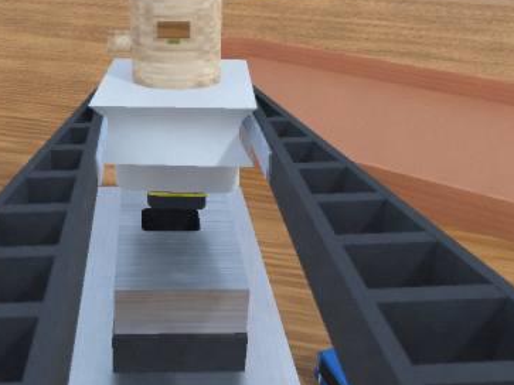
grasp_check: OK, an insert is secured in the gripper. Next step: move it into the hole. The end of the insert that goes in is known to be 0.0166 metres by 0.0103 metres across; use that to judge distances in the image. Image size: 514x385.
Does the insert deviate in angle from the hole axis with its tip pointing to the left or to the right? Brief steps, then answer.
Tip at [177, 199]
50 mm back along its center line: [175, 32]
If it were straight, that would be at [183, 33]
The difference has a component of 8.2 px to the left
At about 3.85 px/mm, that's 8.2 / 3.85 = 2.1 mm
Its tail end leans asin(2.1 / 50) = 2° that way, so its tip points to the right
So: right

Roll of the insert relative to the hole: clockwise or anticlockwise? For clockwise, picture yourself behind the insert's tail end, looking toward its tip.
clockwise

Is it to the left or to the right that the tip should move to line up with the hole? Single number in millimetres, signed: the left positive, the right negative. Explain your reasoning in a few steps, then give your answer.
Tip at [177, 199], hole at [170, 219]
Gap along the axis ≈ 6.7 mm
Pushed straight in, it lands at [176, 218]
Its miss has a component of 6.3 px to the right
Scale that way ≈ 3.41 px/mm
Offset = 6.3 / 3.41 = 1.8 mm
So: 1.8

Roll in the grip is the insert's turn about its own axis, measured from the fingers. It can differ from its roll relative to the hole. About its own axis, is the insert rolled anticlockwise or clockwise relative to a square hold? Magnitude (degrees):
clockwise, 6°

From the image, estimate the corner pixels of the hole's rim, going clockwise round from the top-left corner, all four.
[141, 208], [197, 208], [201, 231], [141, 231]

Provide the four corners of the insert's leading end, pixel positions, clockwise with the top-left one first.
[152, 189], [204, 190], [204, 209], [148, 208]

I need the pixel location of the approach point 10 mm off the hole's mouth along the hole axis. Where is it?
[171, 189]

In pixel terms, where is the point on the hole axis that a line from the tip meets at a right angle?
[171, 199]
